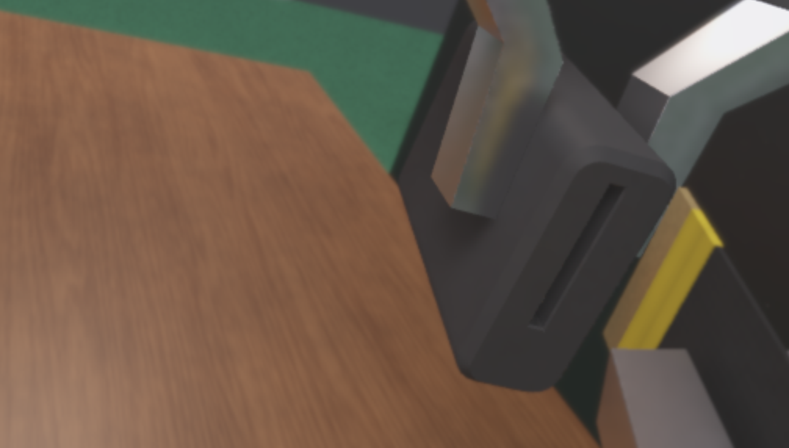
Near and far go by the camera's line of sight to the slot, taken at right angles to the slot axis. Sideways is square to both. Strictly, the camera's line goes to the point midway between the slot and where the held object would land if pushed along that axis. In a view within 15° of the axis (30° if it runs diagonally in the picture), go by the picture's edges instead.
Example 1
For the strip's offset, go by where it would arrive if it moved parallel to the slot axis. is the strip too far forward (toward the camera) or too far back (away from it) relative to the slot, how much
too far forward, 4.7 mm
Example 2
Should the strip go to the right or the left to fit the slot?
It should go to the left.
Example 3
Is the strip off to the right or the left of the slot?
It's off to the right.
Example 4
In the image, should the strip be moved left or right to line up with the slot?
Left
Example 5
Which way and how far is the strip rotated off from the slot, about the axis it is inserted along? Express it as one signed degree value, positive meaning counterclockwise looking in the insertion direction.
+7.9°
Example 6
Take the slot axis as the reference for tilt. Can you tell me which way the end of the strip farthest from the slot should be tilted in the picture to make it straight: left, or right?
Right
